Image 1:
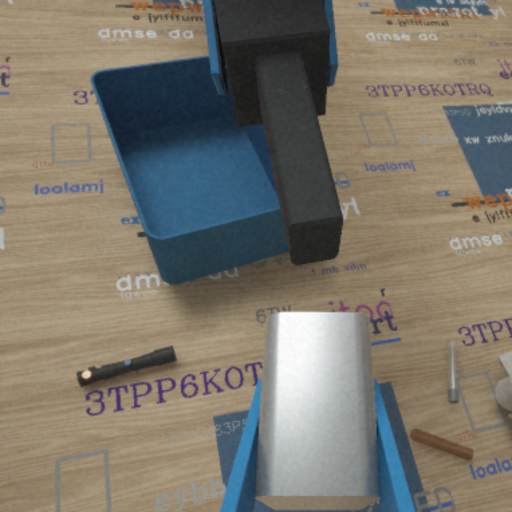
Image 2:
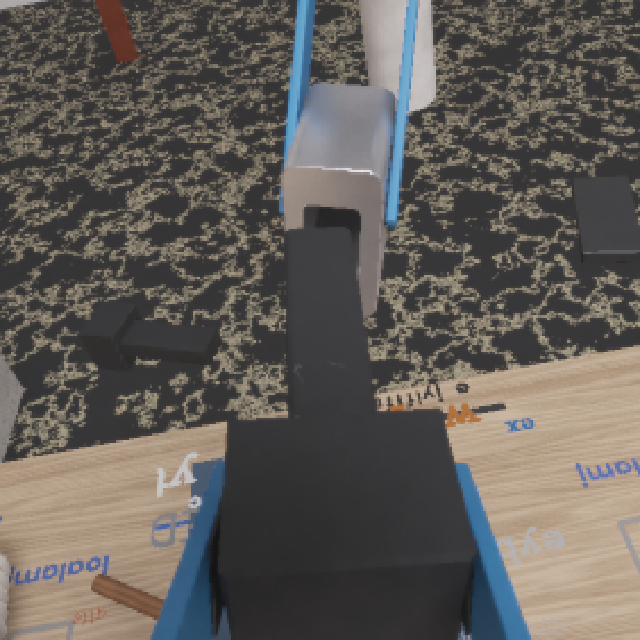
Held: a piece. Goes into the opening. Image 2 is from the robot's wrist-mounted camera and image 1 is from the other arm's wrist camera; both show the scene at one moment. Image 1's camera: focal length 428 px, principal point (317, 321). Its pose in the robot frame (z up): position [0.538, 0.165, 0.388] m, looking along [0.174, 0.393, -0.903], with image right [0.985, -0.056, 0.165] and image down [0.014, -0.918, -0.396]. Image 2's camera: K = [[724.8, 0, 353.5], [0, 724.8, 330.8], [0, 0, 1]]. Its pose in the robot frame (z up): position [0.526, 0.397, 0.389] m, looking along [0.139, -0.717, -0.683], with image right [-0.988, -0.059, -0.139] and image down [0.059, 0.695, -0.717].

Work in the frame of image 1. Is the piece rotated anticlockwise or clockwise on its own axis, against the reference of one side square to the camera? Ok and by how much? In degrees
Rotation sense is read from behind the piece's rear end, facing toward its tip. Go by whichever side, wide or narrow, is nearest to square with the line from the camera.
Anticlockwise, 8 degrees

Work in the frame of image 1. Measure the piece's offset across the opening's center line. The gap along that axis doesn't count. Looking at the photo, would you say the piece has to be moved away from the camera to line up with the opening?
Yes

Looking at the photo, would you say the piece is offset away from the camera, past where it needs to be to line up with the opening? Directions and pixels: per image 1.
No

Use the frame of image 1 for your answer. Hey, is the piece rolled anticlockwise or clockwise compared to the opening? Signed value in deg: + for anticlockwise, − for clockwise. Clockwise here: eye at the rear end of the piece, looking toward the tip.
1

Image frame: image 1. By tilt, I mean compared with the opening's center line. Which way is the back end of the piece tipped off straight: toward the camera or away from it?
The back end is tipped toward the camera.

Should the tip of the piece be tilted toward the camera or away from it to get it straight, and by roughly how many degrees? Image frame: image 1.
Toward the camera, 8°
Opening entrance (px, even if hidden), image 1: (318, 350)
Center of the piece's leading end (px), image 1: (316, 245)
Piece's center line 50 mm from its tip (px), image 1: (289, 128)
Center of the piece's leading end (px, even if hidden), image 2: (318, 268)
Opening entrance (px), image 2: (331, 243)
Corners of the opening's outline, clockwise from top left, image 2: (301, 205), (360, 210), (358, 277), (304, 272)
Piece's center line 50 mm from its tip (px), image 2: (329, 400)
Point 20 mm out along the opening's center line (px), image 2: (322, 286)
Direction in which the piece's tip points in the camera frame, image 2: [-0.09, -0.64, 0.76]
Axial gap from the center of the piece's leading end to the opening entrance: 31.0 mm
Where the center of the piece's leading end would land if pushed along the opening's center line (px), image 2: (333, 199)
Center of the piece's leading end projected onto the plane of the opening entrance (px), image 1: (316, 328)
